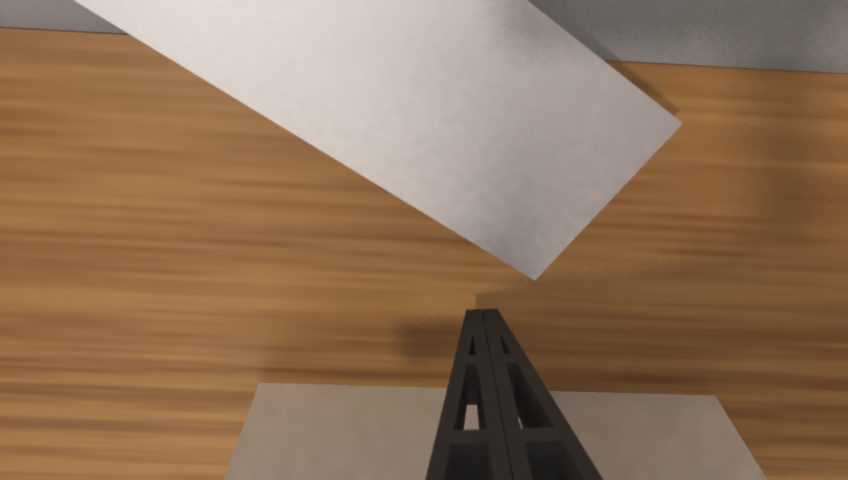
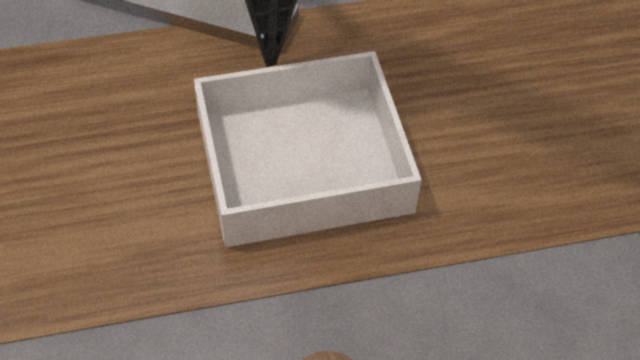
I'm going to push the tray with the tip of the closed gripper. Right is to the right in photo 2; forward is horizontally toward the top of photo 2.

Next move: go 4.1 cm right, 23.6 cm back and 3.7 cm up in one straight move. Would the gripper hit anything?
Yes.
